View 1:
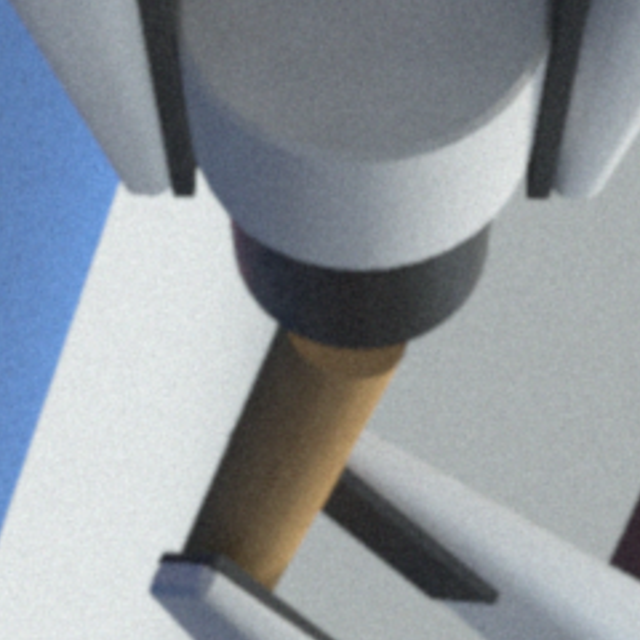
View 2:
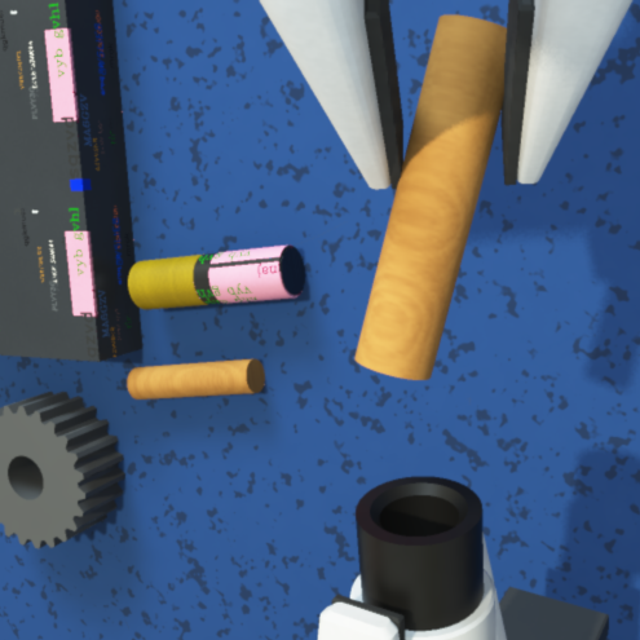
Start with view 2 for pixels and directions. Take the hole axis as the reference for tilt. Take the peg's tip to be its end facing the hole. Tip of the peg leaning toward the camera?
Yes
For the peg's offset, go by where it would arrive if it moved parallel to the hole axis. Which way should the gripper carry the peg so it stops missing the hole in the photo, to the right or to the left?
It should carry it to the right.
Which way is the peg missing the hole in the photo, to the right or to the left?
It's missing it to the left.
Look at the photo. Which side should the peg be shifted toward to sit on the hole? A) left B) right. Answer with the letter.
B
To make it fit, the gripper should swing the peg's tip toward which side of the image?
Right
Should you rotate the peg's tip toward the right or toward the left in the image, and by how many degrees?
Toward the right, 17°
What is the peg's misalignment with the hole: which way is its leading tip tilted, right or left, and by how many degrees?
Left, 17 degrees
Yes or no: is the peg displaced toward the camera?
No
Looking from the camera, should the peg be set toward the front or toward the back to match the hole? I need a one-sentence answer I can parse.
It should be set toward the front.
